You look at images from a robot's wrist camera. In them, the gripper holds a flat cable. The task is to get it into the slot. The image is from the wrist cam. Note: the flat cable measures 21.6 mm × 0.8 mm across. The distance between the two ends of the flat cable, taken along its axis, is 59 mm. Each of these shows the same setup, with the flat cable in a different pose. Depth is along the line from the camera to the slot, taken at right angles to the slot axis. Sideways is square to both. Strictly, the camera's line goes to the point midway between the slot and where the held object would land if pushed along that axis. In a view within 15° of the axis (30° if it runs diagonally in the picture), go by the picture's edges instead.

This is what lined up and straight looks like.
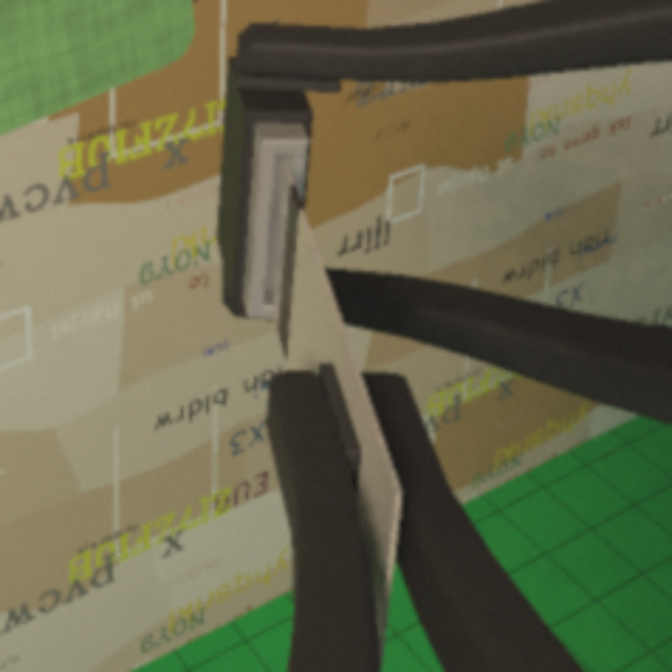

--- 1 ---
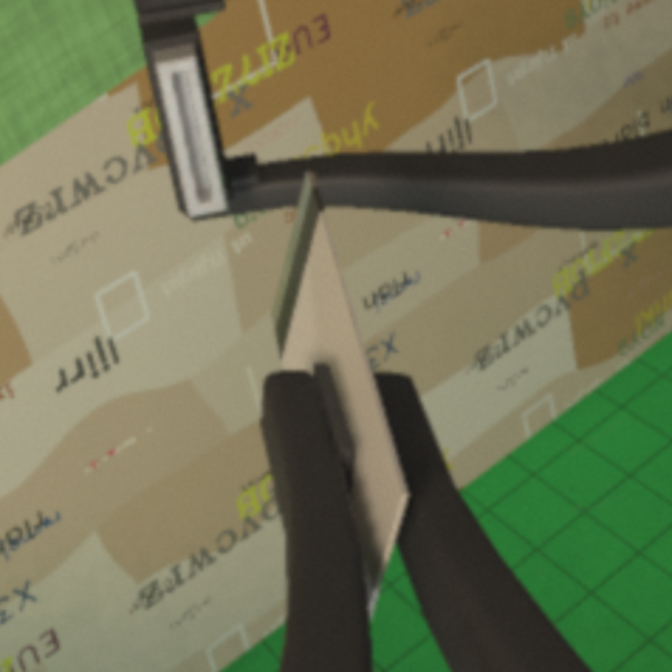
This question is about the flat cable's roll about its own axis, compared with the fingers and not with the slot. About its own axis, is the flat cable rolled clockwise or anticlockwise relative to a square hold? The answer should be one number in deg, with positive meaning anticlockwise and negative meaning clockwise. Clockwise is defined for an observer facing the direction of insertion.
-9

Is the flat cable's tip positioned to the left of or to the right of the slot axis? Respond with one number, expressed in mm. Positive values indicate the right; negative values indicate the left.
9.8

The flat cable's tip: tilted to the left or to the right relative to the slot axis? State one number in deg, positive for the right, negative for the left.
2
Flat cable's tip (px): [292, 243]

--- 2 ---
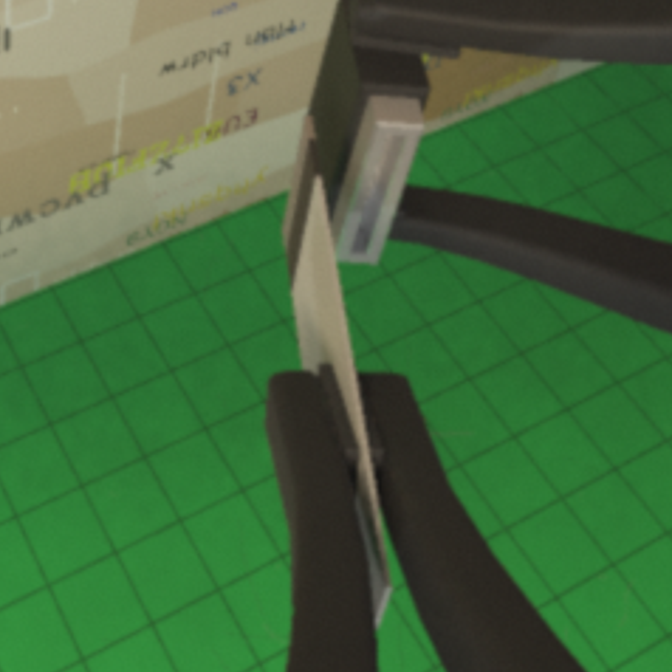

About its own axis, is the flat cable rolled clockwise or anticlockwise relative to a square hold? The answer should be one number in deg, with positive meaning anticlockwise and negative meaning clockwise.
0

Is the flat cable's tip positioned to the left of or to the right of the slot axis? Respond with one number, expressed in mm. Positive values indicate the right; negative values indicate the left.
-9.7

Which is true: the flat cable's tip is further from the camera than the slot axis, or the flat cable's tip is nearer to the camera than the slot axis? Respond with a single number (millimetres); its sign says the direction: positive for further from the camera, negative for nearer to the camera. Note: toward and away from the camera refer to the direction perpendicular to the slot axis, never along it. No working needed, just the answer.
-7.8

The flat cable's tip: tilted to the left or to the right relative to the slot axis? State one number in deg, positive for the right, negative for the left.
0
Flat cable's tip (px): [296, 174]

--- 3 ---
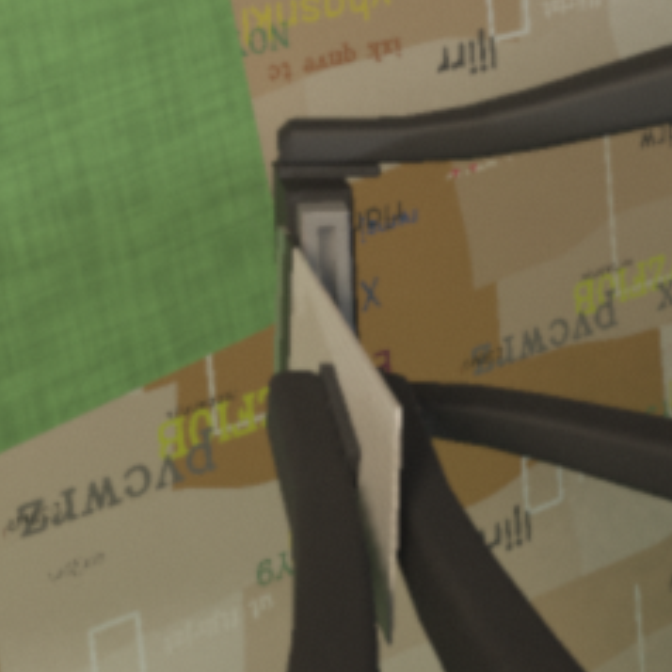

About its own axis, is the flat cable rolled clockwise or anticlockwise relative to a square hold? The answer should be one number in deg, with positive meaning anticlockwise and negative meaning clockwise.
0

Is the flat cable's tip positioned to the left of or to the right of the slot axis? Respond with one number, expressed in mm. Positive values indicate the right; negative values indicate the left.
-6.1

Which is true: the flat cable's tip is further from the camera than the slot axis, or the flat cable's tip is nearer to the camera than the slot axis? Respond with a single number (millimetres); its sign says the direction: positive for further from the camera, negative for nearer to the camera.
-3.8

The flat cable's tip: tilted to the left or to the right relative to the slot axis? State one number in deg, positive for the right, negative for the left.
-4
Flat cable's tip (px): [278, 306]

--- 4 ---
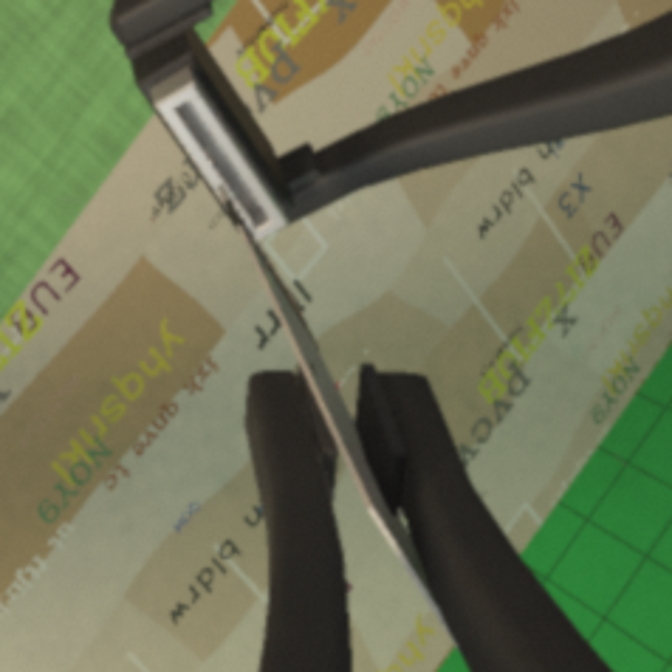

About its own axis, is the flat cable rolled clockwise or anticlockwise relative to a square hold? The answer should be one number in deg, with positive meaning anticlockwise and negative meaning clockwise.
32

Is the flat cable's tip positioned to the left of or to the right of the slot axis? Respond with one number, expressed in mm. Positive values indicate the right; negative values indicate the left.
1.1

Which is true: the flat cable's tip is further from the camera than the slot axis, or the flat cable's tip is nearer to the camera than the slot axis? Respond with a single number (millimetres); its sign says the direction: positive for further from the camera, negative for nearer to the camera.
5.4

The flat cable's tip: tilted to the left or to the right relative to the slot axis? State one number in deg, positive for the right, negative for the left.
-4
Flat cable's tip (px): [257, 246]

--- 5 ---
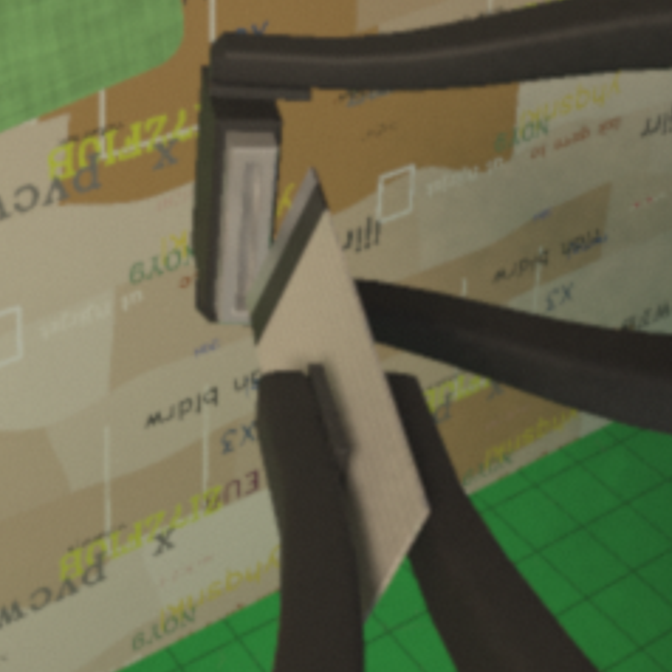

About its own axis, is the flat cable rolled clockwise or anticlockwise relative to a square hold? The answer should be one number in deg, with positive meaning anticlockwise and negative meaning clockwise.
-19

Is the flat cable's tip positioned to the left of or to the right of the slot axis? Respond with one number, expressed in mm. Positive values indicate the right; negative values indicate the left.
4.3

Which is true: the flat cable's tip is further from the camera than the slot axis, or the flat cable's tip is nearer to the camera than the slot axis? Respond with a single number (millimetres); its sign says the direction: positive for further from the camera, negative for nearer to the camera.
-2.4

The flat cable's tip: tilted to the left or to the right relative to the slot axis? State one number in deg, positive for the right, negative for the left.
1
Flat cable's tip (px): [280, 234]
